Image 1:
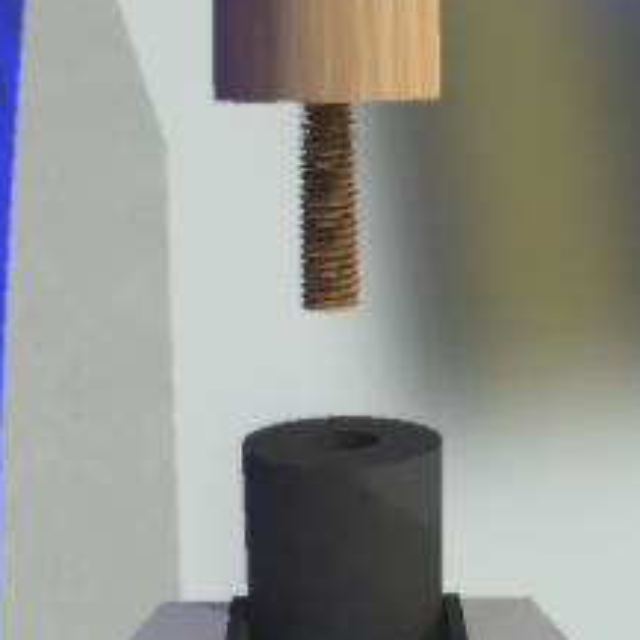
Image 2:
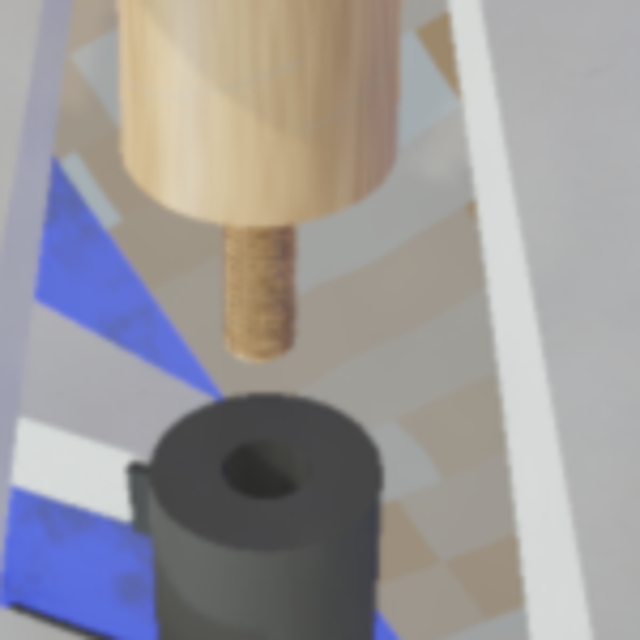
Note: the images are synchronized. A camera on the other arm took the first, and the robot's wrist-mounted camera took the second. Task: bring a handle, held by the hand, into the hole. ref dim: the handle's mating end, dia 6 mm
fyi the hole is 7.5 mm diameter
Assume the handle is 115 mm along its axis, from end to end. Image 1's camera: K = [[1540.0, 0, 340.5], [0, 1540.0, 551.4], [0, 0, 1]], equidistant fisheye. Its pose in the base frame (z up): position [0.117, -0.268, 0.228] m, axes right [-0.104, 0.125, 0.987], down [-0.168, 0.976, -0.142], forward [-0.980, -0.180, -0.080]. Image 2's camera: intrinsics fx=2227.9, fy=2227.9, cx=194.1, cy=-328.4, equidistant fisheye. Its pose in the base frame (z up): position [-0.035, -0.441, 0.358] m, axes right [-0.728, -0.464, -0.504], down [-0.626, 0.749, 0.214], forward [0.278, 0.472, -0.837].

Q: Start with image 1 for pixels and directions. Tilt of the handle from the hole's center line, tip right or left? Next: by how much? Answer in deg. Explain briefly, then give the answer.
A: Tip at [330, 307]
20 mm back along its center line: [326, 100]
If it were straight, that would be at [326, 100]
The difference has a component of 0.5 px right
At about 10.59 px/mm, that's 0.5 / 10.59 = 0.0 mm
Its back end leans asin(0.0 / 20) = 0° that way
Final answer: 0°
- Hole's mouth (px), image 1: [342, 440]
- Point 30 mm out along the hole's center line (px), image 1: [336, 137]
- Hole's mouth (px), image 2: [265, 469]
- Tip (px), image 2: [260, 340]
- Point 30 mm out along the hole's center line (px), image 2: [265, 191]
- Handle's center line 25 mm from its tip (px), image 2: [260, 92]
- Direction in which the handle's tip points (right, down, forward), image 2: [0.02, 0.92, 0.40]
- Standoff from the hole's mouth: 13.6 mm
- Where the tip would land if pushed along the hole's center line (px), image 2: [260, 459]
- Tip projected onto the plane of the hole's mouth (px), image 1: [333, 442]
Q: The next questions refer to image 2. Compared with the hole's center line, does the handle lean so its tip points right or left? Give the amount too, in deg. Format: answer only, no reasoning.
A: 0°
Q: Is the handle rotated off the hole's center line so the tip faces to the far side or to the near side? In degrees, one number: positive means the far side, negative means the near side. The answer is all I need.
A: 0
